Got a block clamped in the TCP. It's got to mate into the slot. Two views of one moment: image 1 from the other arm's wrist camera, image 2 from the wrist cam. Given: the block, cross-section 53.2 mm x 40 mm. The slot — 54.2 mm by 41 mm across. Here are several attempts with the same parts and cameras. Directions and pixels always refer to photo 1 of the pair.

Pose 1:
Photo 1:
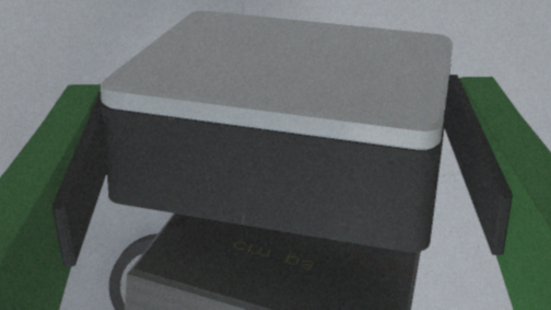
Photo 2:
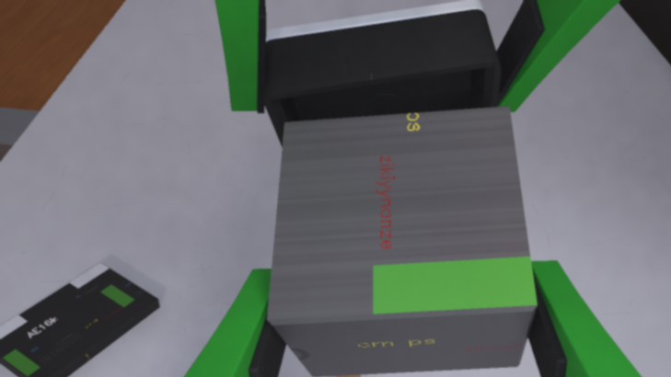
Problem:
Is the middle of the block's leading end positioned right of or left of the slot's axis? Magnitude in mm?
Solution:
Right, 0.2 mm
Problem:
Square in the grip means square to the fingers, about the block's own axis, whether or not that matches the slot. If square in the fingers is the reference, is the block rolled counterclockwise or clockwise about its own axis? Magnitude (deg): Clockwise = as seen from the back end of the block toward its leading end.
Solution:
Counterclockwise, 4°
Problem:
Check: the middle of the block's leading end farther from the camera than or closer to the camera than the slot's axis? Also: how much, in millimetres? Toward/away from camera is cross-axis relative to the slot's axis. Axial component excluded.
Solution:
Closer, 8.6 mm
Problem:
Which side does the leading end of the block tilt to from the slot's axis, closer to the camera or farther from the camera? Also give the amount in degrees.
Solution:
Closer, 1°
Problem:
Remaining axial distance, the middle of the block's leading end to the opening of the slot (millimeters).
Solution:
14.8 mm

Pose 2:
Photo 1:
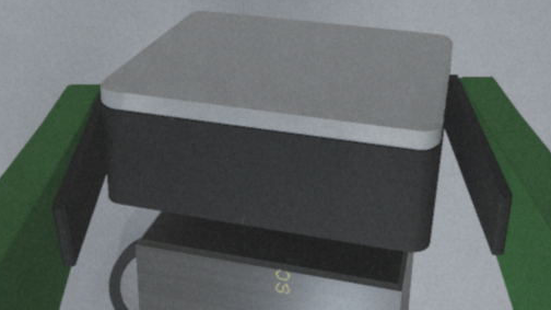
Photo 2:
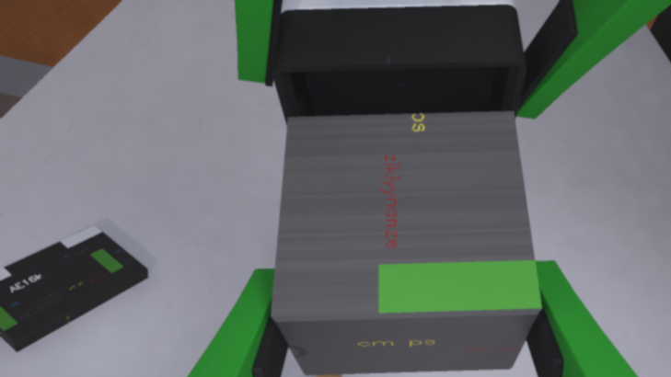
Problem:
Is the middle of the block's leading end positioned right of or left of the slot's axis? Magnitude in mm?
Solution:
0.0 mm
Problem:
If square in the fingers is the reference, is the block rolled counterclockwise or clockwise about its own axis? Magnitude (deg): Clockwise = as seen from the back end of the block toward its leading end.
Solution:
0°
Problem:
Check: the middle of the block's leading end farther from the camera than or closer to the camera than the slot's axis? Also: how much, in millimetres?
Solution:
0.0 mm
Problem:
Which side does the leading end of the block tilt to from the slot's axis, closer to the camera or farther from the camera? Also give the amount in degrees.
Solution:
0°
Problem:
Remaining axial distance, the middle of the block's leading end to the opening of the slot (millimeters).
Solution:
10.9 mm

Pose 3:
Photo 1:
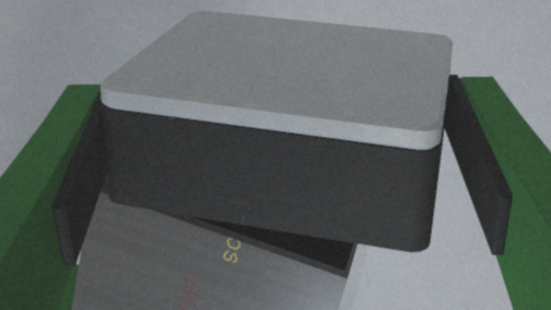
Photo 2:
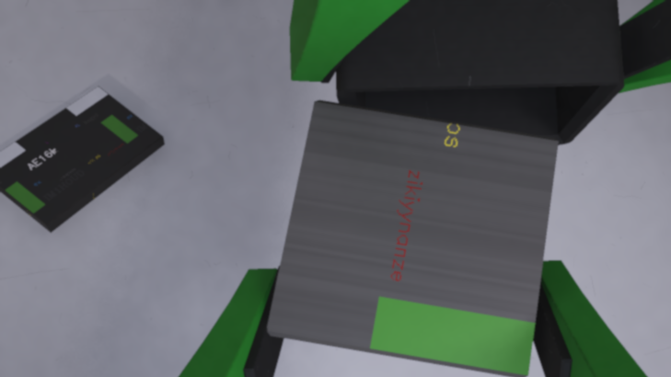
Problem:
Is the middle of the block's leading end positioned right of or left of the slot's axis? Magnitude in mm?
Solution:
Left, 9.2 mm
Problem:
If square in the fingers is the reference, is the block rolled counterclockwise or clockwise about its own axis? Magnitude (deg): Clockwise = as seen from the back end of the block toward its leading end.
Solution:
0°
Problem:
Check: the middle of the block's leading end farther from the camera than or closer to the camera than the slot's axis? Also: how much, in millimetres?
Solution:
Farther, 2.9 mm
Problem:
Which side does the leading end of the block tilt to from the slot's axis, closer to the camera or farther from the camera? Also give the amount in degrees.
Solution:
0°
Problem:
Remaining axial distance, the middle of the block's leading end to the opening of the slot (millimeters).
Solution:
6.2 mm

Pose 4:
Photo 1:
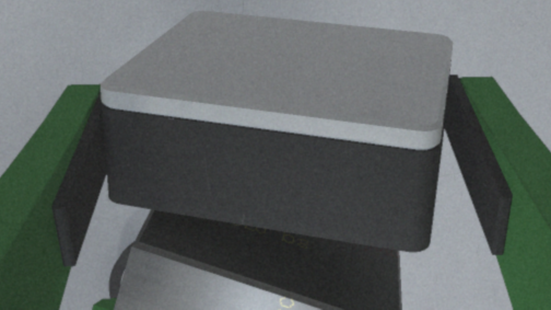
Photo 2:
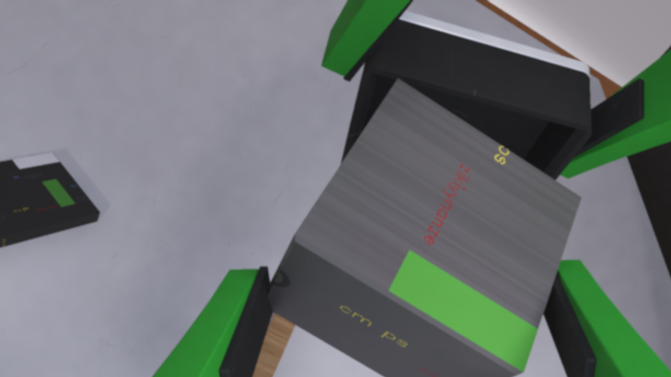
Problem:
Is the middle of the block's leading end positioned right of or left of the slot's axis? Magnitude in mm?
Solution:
Left, 1.3 mm
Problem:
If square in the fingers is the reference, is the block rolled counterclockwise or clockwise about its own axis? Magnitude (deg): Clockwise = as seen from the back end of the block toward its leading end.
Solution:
Clockwise, 24°
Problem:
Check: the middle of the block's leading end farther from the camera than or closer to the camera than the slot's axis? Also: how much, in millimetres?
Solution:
Closer, 5.0 mm
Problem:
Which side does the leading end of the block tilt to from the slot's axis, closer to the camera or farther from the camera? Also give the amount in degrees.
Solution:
Closer, 3°
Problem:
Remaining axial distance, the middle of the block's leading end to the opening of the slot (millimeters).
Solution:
11.9 mm
